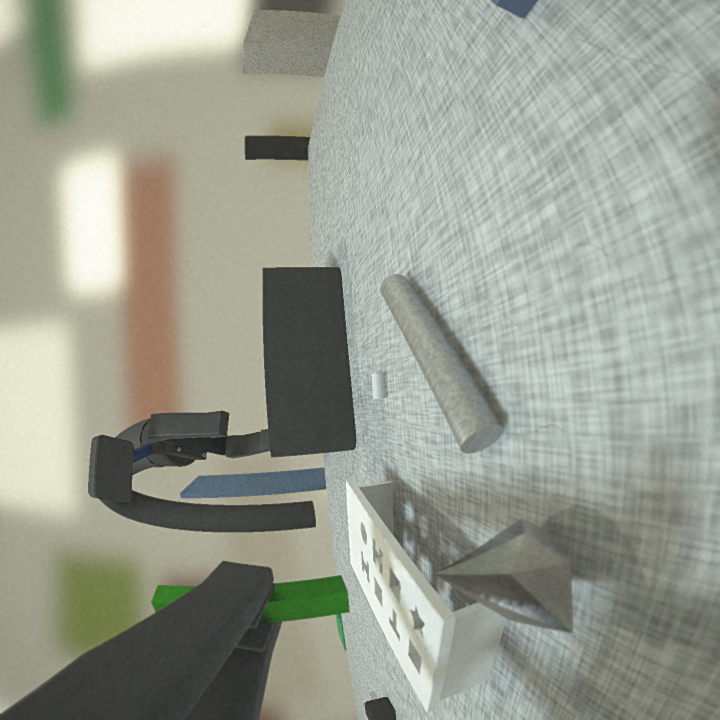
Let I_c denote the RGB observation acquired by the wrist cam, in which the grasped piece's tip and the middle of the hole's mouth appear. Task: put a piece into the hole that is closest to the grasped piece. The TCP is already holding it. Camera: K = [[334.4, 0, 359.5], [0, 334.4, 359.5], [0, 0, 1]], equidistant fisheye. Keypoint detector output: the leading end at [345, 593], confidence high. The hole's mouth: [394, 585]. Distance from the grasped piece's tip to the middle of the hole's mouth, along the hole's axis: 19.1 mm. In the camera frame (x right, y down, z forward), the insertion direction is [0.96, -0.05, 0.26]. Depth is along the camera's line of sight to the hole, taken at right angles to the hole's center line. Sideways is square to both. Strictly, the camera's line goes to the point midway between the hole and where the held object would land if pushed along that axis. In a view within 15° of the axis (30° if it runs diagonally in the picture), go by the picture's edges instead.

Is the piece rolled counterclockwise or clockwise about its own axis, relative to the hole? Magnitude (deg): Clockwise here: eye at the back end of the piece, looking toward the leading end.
counterclockwise, 0.6°
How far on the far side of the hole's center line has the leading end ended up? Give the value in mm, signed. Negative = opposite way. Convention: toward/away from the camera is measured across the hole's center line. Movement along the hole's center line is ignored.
1.0
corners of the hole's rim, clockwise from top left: [389, 566], [400, 583], [400, 605], [389, 587]
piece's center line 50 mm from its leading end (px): [212, 605]
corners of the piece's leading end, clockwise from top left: [341, 574], [348, 591], [349, 612], [343, 594]
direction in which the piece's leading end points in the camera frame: [0.96, -0.05, 0.26]
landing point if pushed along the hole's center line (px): [393, 583]
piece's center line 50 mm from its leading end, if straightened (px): [212, 605]
